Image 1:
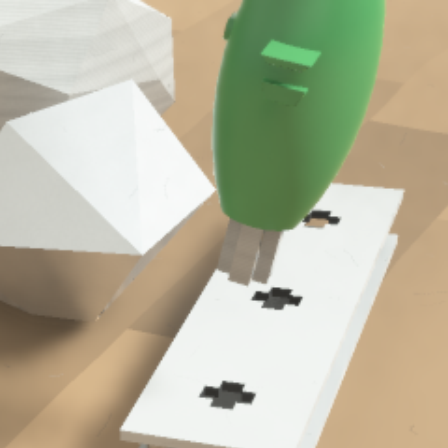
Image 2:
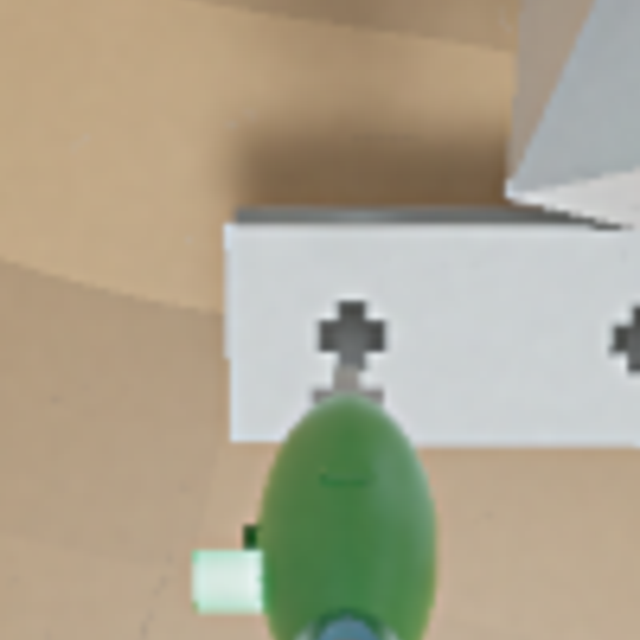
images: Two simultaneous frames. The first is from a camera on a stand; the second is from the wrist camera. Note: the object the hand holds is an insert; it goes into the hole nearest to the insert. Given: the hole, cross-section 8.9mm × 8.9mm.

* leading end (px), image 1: (243, 273)
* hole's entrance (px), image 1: (227, 395)
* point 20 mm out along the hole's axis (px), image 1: (233, 286)
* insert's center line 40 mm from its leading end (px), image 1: (310, 21)
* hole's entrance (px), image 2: (352, 336)
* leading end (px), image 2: (347, 400)
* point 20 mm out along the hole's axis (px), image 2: (348, 381)
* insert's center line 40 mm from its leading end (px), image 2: (347, 587)
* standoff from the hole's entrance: 2.25 cm
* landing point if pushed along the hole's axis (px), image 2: (352, 348)
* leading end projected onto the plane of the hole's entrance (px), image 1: (236, 396)

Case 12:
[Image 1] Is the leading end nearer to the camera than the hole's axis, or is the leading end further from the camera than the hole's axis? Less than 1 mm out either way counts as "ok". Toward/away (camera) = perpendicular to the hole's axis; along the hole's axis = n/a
ok

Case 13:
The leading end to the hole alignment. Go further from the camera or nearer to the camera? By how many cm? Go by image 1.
further, 0.04 cm

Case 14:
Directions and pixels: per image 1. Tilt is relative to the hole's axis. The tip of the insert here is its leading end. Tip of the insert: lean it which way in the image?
Right

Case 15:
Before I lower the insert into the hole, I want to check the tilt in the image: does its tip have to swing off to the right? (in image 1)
Yes

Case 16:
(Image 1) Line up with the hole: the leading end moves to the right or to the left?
left

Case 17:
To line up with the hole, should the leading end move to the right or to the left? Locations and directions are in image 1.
left
